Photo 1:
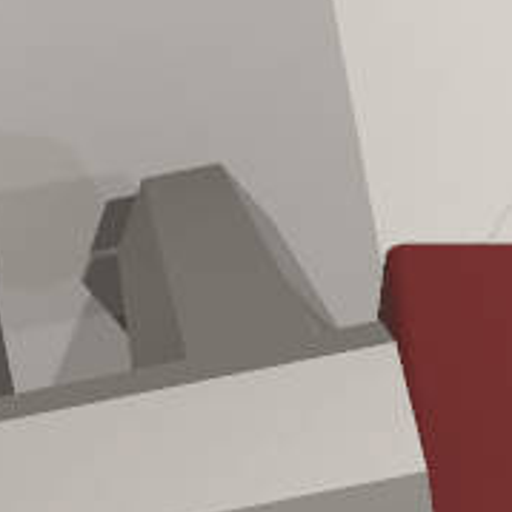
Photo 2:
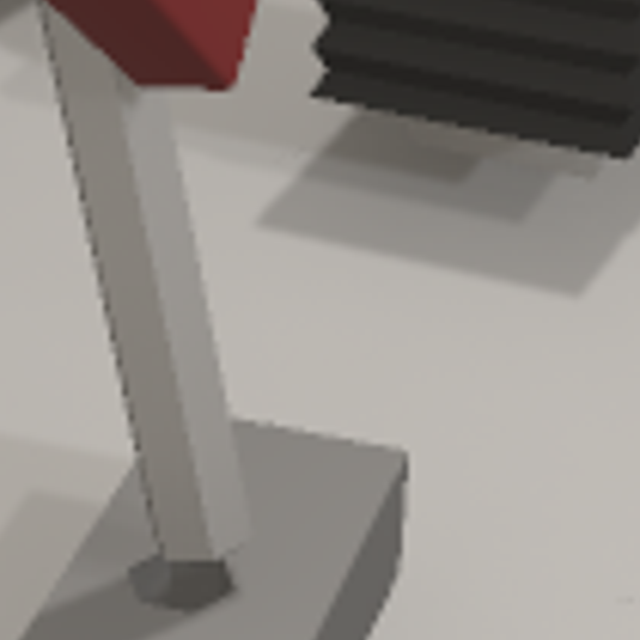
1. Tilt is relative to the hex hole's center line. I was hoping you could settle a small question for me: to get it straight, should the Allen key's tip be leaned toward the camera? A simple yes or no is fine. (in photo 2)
No
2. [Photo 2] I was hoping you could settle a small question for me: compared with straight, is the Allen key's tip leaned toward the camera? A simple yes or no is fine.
Yes
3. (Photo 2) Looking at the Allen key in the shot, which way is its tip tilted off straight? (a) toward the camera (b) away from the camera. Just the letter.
a
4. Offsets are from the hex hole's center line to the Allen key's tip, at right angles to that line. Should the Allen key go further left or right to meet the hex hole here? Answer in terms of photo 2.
left
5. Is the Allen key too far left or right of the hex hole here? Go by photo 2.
right
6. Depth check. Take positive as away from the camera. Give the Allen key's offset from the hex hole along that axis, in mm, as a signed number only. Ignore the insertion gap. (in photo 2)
+1
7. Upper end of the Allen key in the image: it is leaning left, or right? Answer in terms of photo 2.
left
